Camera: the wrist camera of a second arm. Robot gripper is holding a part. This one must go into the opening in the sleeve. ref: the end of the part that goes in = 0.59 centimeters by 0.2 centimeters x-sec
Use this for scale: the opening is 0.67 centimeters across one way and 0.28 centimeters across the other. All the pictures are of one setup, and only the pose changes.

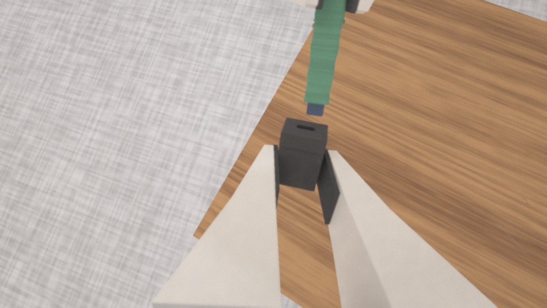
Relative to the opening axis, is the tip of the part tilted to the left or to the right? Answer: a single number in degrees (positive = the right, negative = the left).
+3.3
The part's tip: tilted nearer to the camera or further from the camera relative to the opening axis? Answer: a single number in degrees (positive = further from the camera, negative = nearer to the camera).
-0.8
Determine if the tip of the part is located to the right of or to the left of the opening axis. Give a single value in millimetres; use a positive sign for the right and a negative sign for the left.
+2.0
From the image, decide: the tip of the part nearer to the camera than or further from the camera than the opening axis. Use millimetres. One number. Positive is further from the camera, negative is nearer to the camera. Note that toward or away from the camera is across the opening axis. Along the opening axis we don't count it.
+0.7
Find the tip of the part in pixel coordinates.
[314, 114]
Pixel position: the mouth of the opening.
[305, 127]
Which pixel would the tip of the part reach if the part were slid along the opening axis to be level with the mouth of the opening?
[311, 128]

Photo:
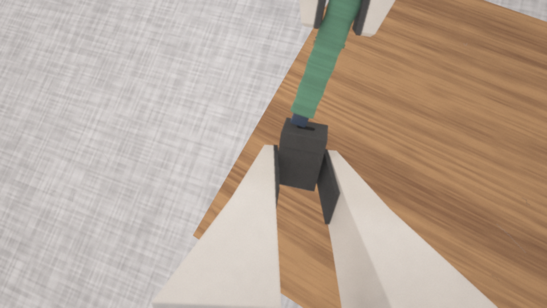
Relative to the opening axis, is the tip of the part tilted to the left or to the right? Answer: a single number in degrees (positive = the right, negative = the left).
-9.4
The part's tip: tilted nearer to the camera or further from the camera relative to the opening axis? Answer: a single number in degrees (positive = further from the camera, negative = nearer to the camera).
+4.1
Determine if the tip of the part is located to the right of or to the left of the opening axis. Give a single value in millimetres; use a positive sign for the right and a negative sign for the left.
-3.1
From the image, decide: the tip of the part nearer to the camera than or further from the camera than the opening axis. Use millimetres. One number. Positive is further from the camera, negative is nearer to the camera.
+0.6
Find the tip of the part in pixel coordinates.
[297, 123]
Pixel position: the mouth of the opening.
[305, 127]
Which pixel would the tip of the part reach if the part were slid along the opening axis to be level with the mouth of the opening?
[297, 125]

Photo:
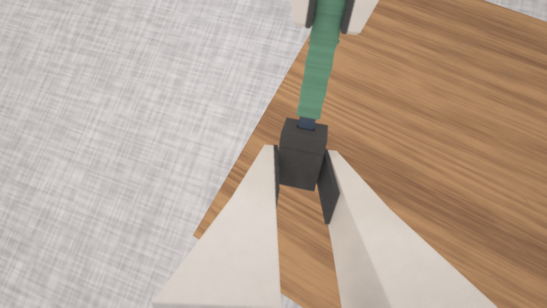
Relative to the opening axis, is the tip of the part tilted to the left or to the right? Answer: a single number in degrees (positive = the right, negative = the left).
0.0
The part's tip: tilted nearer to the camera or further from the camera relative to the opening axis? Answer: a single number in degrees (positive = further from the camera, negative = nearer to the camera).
0.0
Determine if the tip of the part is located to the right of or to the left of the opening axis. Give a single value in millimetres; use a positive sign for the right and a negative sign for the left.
0.0
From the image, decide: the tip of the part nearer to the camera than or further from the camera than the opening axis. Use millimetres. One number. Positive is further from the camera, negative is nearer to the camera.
0.0
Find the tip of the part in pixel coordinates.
[305, 127]
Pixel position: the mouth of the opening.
[305, 127]
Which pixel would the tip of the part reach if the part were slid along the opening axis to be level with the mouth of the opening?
[305, 127]

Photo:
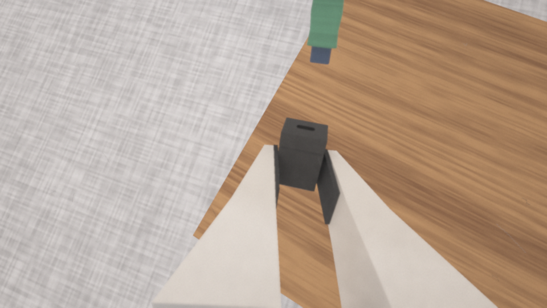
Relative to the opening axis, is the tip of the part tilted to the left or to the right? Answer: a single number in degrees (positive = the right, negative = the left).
+3.4
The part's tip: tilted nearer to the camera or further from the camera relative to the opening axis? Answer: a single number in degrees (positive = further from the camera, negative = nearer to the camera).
-0.1
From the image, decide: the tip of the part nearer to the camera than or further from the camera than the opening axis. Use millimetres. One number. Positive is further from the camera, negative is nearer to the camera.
-3.6
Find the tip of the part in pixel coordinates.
[319, 62]
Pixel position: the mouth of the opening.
[305, 127]
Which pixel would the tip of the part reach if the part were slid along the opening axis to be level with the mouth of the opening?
[305, 132]

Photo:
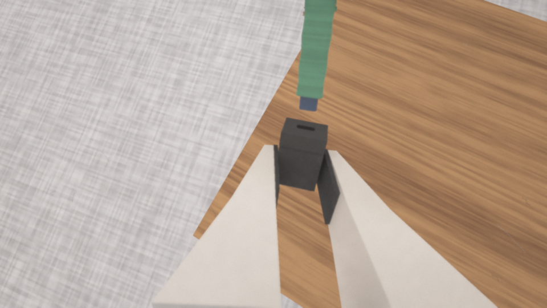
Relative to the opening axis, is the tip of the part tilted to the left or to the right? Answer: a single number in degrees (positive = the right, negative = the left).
+4.3
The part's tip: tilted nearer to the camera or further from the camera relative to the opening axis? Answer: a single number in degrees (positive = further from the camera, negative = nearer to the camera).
-2.9
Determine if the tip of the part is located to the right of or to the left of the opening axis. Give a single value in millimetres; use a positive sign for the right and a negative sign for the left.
-0.6
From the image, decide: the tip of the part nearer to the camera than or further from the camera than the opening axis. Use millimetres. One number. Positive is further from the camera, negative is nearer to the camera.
-3.8
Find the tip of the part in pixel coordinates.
[307, 109]
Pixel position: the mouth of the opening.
[305, 127]
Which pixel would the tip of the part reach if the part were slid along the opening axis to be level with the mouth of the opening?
[303, 132]

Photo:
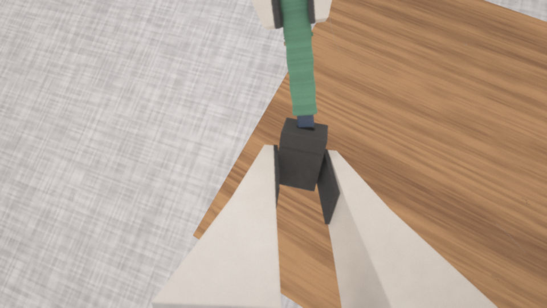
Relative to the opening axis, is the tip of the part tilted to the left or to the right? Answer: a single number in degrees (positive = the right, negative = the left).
+15.6
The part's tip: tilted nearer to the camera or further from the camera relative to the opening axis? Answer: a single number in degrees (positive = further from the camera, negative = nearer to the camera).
-3.7
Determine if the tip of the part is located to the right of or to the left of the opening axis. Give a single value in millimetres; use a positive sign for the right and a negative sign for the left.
0.0
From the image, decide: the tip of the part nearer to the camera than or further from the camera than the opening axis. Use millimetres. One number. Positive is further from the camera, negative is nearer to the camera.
-0.4
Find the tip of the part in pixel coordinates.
[306, 125]
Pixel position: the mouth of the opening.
[305, 127]
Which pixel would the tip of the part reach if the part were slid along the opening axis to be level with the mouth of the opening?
[305, 128]

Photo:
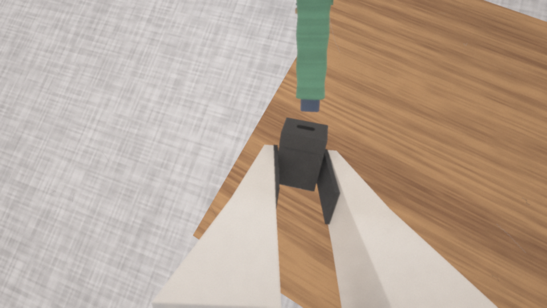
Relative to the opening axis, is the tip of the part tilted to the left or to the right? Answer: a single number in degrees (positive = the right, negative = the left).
+8.3
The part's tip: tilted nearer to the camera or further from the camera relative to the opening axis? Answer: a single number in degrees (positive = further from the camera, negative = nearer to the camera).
+6.3
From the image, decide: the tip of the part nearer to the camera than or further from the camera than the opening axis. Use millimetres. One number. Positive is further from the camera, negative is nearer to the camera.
-8.8
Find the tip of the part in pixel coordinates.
[309, 110]
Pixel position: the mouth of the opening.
[305, 127]
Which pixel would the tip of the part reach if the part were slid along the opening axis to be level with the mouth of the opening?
[303, 139]

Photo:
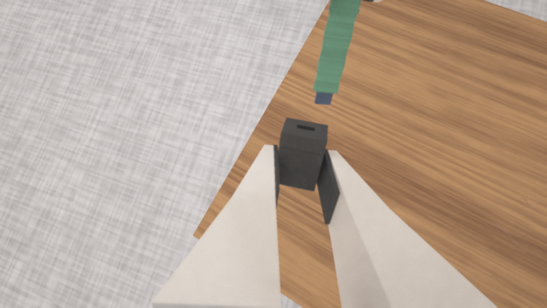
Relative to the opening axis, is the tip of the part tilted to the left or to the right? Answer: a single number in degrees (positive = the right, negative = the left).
0.0
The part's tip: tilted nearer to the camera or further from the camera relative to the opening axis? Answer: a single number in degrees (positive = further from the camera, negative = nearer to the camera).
0.0
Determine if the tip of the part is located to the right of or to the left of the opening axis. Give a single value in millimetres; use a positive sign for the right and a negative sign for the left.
+3.9
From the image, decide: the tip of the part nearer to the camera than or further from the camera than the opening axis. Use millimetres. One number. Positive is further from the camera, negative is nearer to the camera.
+4.7
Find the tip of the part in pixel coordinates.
[322, 103]
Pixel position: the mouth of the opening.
[305, 127]
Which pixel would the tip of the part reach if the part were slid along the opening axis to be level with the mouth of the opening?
[317, 124]
